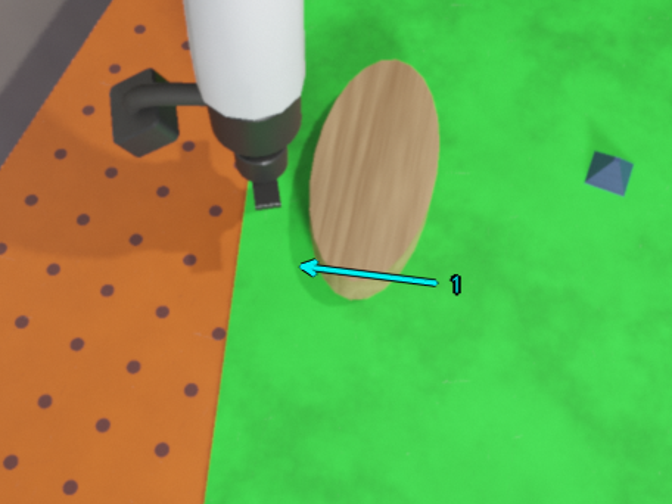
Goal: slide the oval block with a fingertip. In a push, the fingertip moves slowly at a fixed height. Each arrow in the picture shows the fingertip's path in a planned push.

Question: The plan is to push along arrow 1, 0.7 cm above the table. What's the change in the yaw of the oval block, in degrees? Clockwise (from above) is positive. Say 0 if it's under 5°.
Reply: 34
